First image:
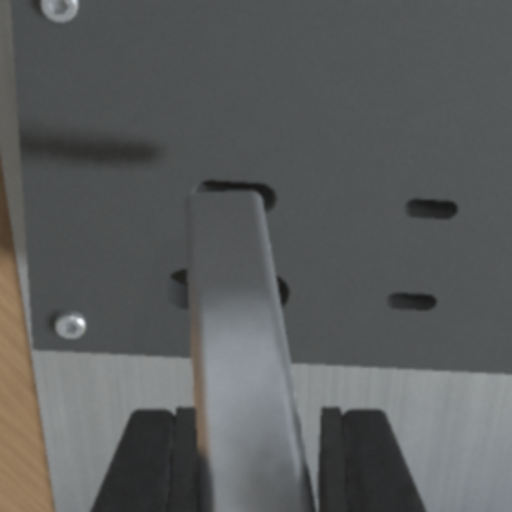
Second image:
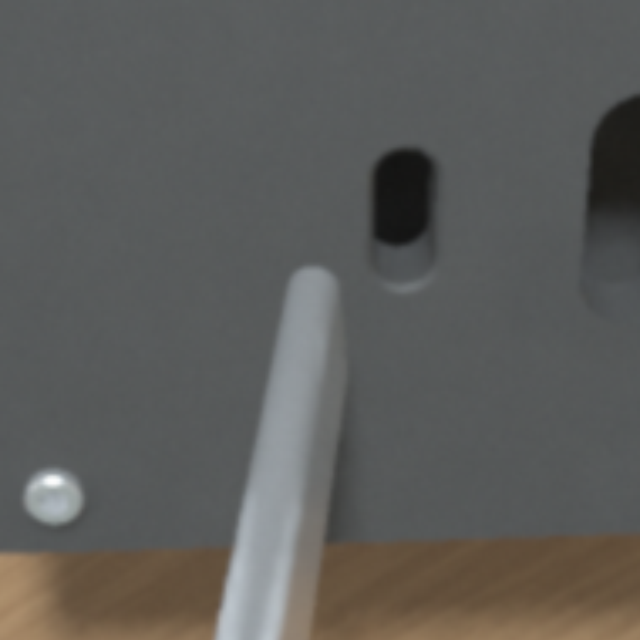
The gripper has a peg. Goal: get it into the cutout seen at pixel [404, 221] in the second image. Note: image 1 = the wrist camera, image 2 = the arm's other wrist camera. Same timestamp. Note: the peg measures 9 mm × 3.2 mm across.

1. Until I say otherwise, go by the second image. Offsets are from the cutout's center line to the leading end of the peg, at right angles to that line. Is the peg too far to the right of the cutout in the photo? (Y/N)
N

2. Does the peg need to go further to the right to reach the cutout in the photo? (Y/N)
Y

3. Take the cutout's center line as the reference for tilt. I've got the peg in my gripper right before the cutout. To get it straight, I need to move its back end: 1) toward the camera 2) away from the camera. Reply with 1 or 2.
2

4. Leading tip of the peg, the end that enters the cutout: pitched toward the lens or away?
Away

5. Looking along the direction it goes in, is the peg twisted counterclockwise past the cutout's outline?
Yes.

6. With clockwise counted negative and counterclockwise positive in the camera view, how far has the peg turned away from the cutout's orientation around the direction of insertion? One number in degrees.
+4°

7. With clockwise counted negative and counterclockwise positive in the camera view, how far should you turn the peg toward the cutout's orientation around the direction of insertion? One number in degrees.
-4°

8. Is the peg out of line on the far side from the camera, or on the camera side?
On the far side from the camera, 1.0 mm.

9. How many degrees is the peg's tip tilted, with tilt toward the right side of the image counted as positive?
7°
